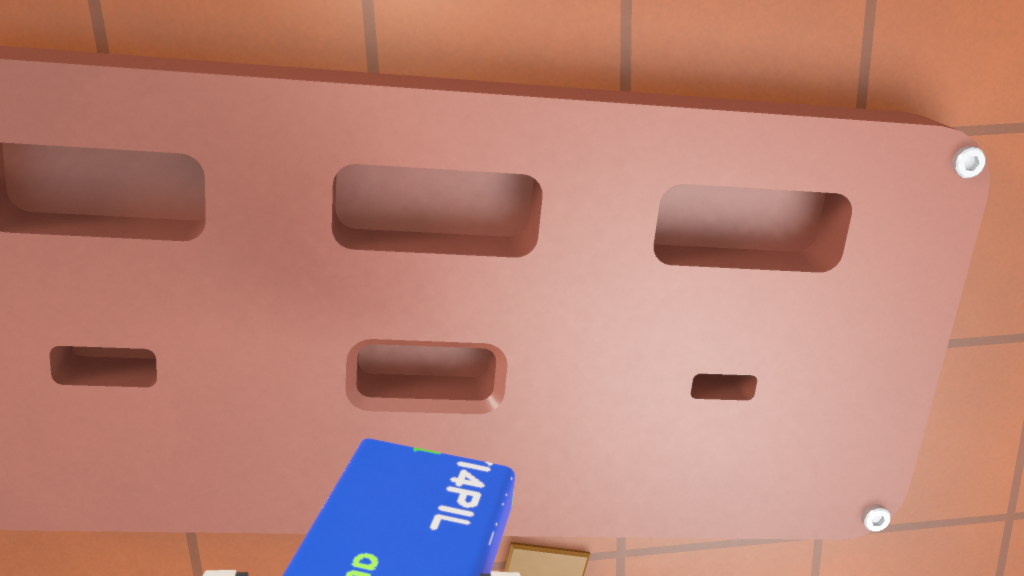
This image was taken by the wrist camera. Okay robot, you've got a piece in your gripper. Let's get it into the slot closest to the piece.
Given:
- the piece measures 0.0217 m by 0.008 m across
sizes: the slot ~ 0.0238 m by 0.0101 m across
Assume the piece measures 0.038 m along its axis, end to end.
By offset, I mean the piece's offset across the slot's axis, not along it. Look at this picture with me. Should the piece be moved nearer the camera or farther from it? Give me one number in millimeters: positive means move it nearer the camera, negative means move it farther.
-2.7 mm
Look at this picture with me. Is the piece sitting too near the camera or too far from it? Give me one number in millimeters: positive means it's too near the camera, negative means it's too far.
+2.7 mm
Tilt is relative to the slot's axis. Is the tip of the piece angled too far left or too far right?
Too far right
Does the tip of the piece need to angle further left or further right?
Further left
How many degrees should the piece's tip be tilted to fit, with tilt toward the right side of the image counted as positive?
-18°
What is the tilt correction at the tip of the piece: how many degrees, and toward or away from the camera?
5° away from the camera
